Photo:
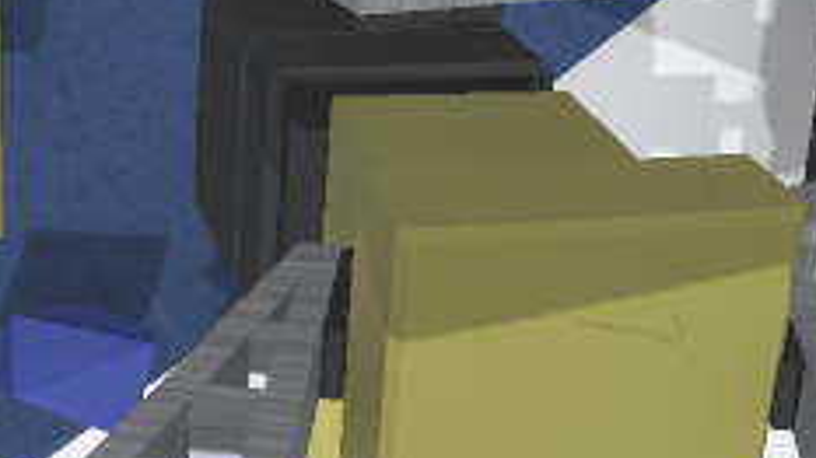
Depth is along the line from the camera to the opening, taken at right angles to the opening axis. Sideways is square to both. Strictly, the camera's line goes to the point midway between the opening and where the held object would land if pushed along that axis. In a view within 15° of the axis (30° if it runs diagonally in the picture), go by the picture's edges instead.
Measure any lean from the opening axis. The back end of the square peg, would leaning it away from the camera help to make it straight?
Yes
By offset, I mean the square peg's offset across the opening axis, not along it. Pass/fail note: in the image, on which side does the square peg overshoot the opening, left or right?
Right
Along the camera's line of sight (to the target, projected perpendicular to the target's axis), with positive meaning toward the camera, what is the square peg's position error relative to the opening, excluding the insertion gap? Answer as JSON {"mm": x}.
{"mm": -2}
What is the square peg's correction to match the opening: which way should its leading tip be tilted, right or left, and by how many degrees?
Left, 2 degrees
